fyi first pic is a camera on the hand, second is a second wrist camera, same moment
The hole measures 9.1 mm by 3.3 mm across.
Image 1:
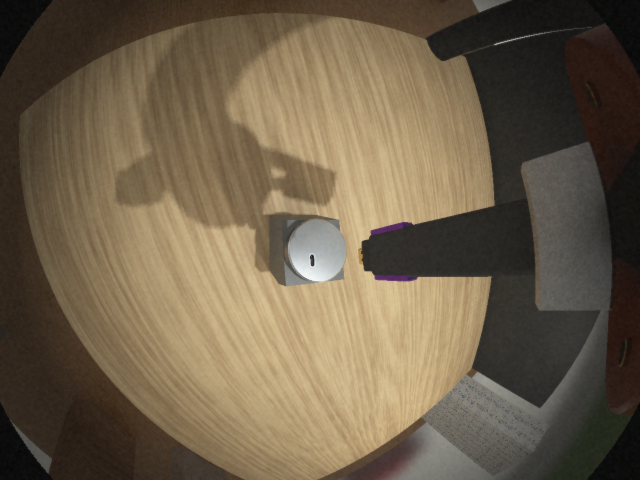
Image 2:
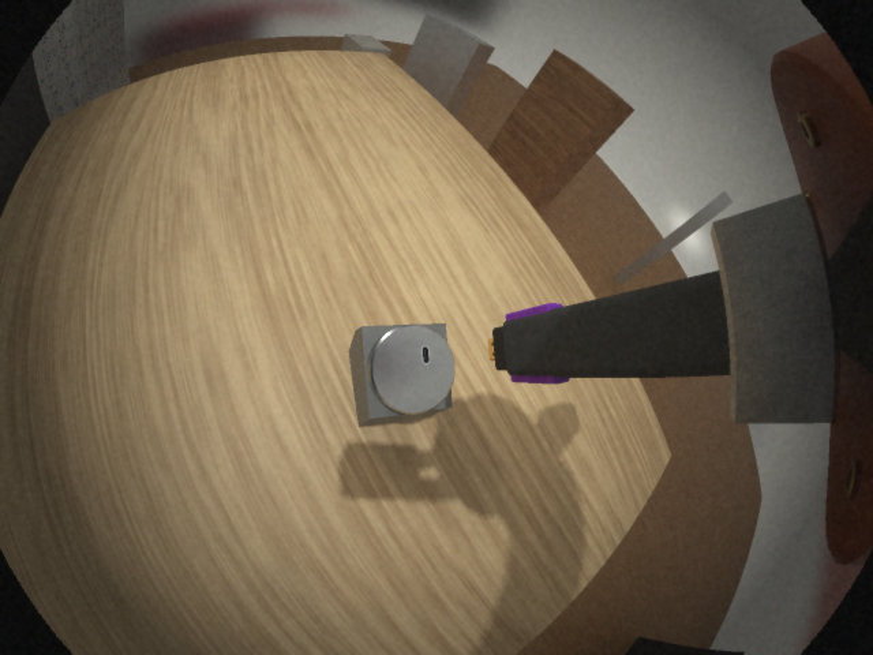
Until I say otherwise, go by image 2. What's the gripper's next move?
It's lined up and straight, so slide it straight in.
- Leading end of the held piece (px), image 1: [360, 256]
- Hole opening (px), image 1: [312, 260]
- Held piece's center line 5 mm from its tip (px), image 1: [366, 255]
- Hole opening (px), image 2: [425, 355]
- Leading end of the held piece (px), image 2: [490, 349]
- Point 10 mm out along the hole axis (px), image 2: [432, 354]
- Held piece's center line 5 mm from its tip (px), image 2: [498, 348]
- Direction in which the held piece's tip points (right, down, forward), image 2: [-0.41, 0.11, 0.90]
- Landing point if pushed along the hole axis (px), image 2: [425, 355]
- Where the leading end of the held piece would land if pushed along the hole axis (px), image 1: [312, 260]

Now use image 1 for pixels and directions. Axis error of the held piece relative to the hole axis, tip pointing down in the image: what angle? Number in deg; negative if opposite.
0.0
